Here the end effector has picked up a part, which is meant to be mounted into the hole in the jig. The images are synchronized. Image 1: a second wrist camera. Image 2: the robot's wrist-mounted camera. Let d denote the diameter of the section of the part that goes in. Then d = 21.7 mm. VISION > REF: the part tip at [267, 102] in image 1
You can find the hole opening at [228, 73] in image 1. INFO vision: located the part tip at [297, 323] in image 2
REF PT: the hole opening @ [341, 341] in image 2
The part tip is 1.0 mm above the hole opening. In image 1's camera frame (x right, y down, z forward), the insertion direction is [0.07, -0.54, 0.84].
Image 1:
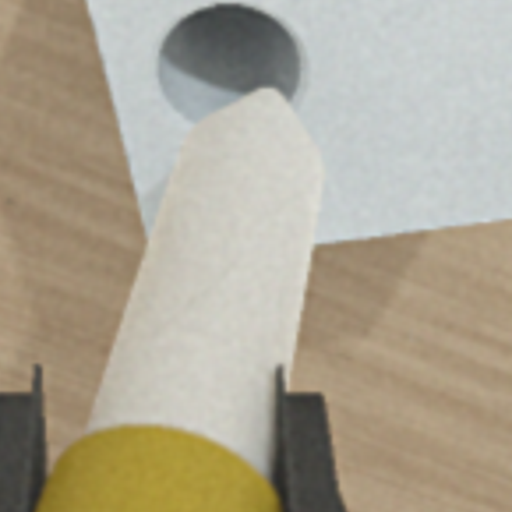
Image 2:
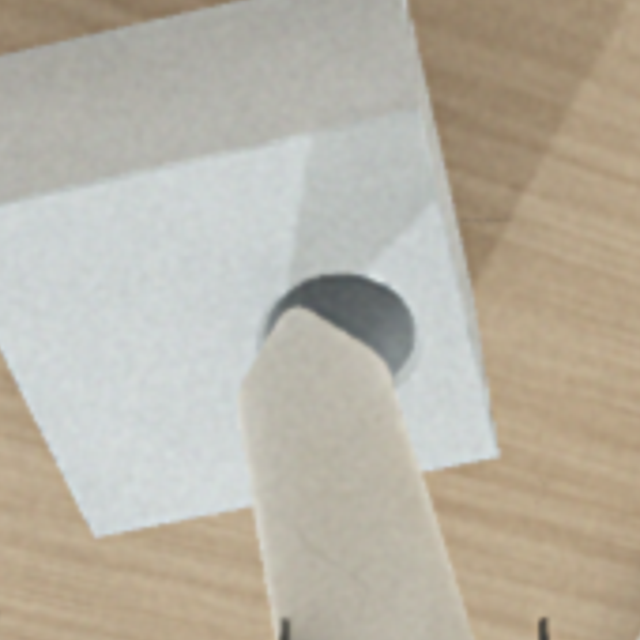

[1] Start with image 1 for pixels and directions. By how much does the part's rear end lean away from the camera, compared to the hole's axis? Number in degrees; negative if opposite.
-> 2.6
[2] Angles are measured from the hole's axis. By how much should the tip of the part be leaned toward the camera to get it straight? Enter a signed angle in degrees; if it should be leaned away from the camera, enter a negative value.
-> -2.6°
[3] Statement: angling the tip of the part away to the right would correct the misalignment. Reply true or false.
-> false
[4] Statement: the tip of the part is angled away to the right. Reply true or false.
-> true
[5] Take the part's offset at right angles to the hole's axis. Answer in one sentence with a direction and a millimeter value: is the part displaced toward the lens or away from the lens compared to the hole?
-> It is displaced 4.5 mm away from the lens.
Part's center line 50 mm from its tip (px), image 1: [217, 300]
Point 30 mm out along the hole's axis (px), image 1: [223, 173]
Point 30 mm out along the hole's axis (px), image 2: [347, 475]
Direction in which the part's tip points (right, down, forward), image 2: [-0.19, -0.61, 0.77]
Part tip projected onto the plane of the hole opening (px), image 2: [297, 319]
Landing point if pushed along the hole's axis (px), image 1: [267, 99]
